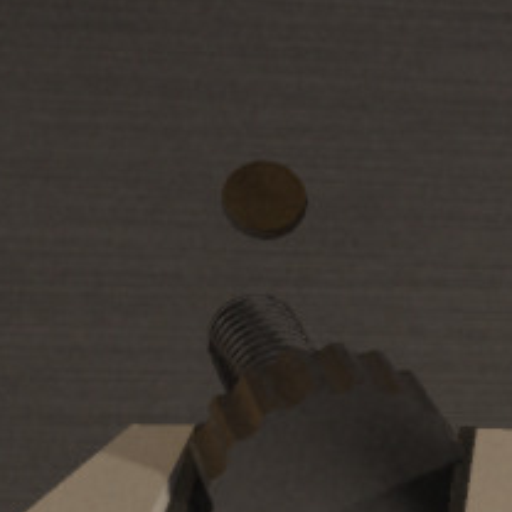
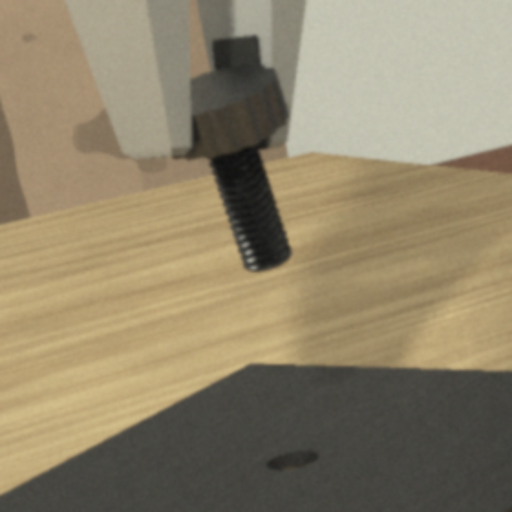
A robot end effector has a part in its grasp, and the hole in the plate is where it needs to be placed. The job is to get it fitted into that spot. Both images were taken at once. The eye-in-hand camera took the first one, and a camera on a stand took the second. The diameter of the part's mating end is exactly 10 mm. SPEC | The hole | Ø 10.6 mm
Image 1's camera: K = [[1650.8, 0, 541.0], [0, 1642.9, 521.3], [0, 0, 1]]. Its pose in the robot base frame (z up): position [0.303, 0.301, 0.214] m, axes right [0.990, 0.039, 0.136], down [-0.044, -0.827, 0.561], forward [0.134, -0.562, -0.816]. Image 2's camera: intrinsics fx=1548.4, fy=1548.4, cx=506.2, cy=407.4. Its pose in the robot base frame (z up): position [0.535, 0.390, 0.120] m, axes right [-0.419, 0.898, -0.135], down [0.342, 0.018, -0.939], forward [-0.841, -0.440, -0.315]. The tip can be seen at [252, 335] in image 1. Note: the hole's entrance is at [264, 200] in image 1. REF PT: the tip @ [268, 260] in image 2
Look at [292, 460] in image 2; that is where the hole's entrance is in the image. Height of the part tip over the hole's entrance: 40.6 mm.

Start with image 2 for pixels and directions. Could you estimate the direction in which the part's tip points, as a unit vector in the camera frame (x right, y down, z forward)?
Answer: [0.21, 0.84, 0.51]
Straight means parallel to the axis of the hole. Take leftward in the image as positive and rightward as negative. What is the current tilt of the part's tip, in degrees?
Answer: -7°
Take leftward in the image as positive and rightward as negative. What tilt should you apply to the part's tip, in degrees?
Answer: 7°
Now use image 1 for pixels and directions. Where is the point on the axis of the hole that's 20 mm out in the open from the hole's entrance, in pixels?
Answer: [264, 270]
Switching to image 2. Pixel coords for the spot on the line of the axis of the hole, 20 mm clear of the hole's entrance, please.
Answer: [274, 365]
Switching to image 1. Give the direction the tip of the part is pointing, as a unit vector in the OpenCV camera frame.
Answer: [-0.36, -0.52, 0.77]
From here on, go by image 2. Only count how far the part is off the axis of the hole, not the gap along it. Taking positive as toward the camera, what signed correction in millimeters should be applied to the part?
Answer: -1 mm
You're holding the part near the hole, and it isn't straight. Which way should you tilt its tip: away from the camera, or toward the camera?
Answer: toward
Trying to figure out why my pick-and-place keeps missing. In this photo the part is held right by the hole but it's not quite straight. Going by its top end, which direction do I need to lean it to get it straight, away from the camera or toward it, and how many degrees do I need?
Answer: Away from the camera, 11°
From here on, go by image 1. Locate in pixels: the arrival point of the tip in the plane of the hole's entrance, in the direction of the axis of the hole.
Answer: [254, 182]
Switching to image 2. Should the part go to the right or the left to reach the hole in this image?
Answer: The left
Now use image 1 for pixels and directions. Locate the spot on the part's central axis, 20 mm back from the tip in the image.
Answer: [299, 427]
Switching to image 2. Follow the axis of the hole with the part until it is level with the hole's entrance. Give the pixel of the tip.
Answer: [306, 458]
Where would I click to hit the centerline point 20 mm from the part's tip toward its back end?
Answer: [236, 164]
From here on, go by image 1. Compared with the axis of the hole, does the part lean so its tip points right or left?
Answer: left
